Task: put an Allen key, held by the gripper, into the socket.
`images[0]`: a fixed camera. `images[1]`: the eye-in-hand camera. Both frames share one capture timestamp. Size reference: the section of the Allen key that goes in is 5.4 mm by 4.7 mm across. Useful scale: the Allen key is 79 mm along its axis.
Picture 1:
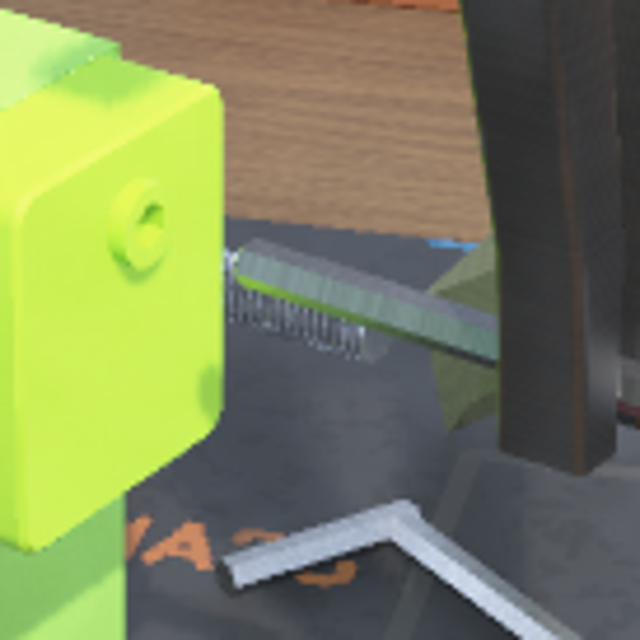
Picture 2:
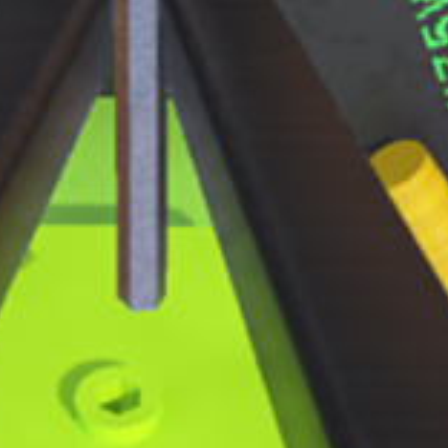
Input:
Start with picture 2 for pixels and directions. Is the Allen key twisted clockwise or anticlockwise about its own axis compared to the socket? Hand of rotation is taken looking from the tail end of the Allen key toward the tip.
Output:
clockwise
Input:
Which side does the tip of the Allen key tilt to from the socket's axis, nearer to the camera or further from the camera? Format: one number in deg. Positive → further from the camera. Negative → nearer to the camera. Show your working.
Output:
If it were straight, the Allen key would be seen about 50° from end-on
It's seen about 51° from end-on
Its tail end leans 51 - 50 = 1° further from the camera, so its tip points nearer to the camera
Answer: -1
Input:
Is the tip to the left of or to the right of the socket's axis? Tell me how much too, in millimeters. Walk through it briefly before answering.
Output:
Tip at (142, 298), socket at (118, 396)
Gap along the axis ≈ 14.5 mm
Pushed straight in, it lands at (142, 403)
Its miss has a component of 23.8 px to the right
Scale that way ≈ 9.0 px/mm
Offset = 23.8 / 9.0 = 2.6 mm
Answer: 2.6 mm right
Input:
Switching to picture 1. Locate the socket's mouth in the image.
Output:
(150, 225)
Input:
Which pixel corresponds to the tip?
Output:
(246, 260)
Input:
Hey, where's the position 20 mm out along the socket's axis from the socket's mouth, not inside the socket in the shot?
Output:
(302, 272)
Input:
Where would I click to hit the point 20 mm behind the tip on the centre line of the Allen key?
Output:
(402, 312)
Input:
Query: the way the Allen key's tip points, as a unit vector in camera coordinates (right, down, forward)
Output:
[-0.81, -0.27, 0.52]
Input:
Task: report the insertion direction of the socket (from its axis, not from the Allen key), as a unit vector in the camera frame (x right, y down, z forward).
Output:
[-0.81, -0.25, 0.53]
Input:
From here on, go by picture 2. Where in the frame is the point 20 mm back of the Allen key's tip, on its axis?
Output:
(141, 141)
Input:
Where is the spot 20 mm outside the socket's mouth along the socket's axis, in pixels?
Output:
(116, 251)
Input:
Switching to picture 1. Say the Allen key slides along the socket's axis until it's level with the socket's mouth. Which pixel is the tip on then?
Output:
(136, 226)
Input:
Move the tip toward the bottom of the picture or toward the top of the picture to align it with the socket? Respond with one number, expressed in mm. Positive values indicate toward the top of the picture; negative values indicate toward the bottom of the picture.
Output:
0.5
